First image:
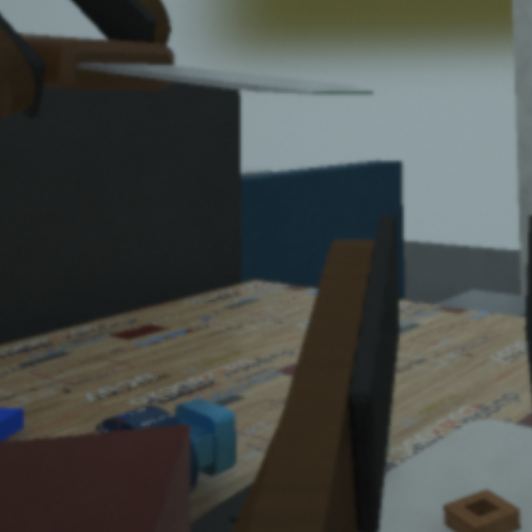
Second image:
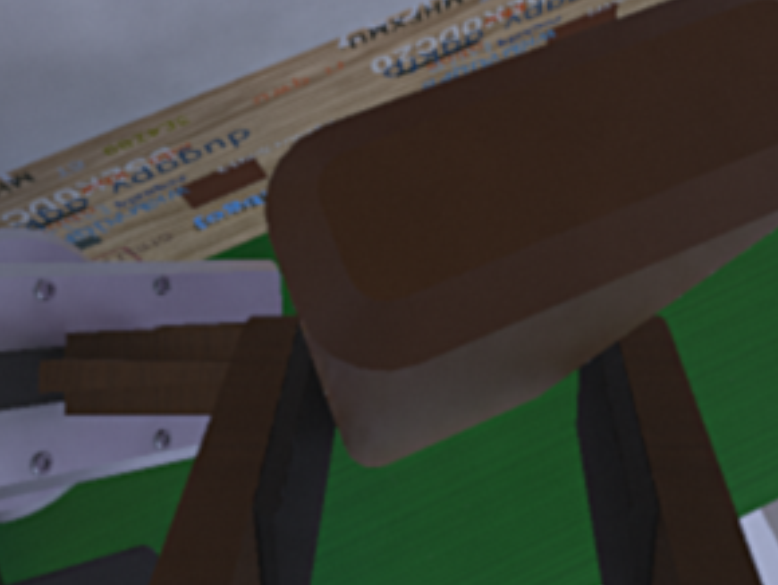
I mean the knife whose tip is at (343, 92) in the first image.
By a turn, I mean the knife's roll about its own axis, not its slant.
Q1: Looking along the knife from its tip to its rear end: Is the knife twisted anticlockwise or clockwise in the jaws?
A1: clockwise
